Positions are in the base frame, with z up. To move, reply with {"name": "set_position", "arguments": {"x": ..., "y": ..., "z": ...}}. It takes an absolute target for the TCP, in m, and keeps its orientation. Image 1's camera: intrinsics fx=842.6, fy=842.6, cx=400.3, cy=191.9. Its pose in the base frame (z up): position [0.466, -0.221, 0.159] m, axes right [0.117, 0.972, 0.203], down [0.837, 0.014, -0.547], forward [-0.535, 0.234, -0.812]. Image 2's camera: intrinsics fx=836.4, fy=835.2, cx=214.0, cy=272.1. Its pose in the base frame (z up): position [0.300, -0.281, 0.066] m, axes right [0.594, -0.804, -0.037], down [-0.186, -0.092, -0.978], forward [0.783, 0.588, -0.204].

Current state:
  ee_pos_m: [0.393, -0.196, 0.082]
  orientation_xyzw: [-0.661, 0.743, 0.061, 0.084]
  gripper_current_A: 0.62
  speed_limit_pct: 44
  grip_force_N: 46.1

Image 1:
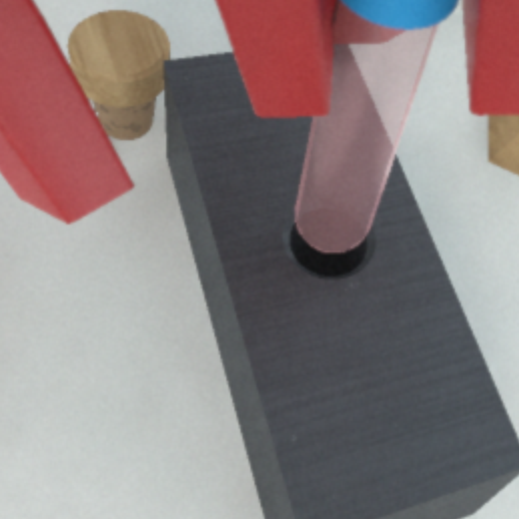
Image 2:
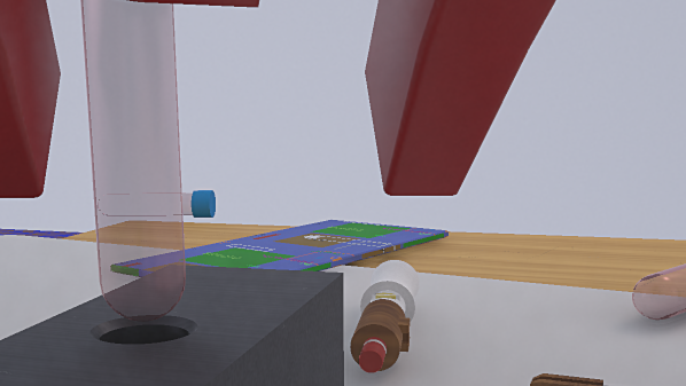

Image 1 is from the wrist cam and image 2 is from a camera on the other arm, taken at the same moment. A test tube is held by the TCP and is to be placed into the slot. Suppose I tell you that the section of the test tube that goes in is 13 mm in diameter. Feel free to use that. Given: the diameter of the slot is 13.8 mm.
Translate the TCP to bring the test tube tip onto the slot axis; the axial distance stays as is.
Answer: {"name": "set_position", "arguments": {"x": 0.393, "y": -0.196, "z": 0.082}}
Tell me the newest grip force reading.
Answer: 46.1 N
